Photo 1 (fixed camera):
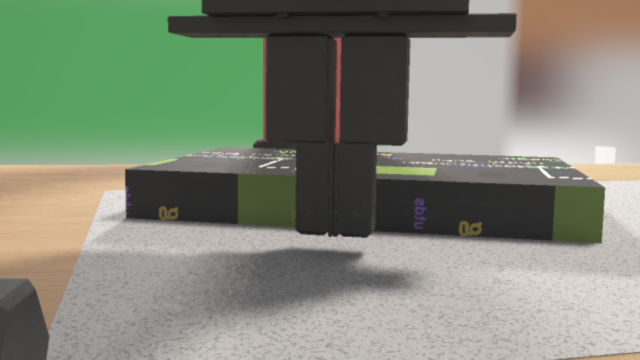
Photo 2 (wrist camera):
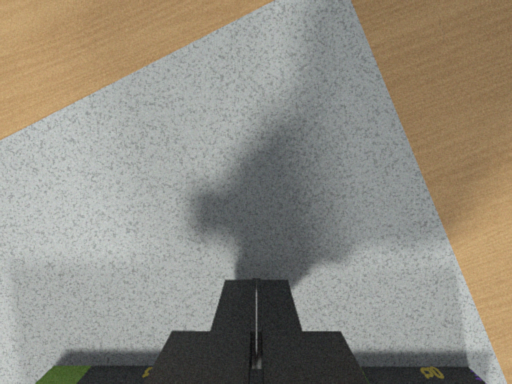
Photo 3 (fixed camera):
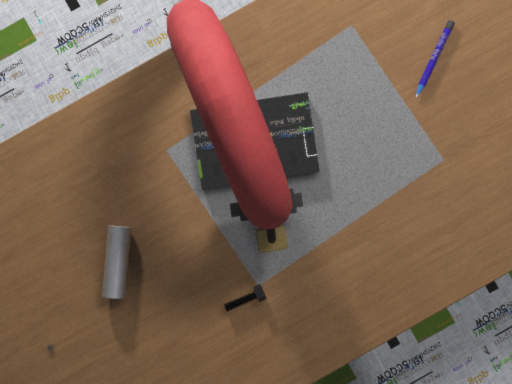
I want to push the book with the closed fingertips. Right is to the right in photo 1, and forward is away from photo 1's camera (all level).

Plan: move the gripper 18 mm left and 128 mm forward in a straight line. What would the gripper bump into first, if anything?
The book
